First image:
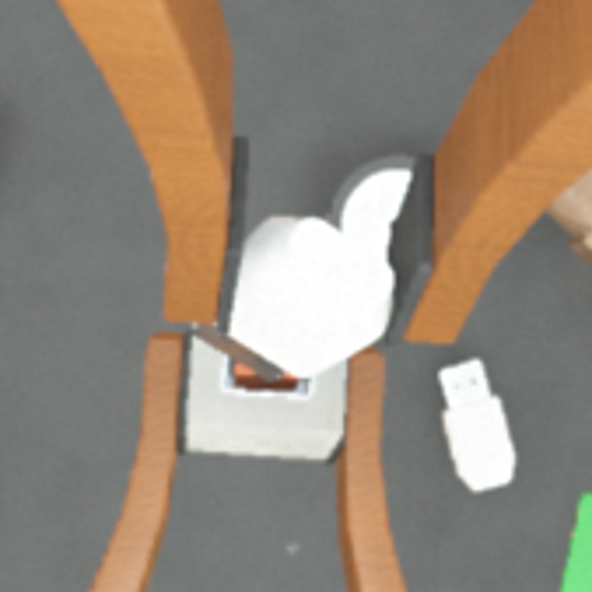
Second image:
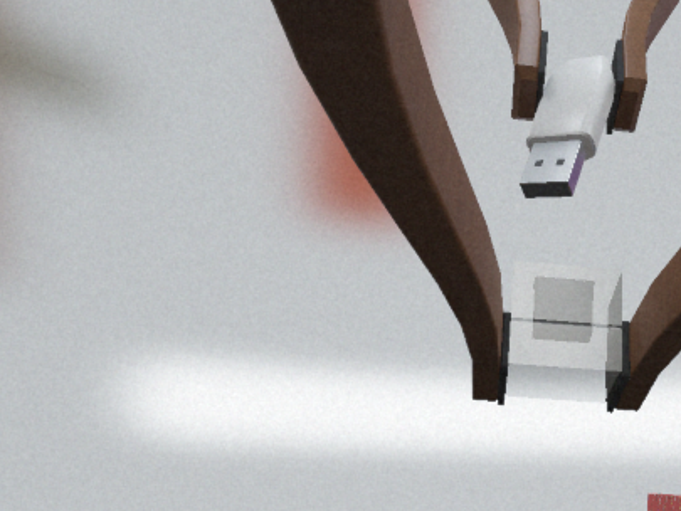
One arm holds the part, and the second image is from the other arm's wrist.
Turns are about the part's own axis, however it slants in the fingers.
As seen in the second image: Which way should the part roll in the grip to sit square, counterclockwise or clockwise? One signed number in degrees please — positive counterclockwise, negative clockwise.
-24
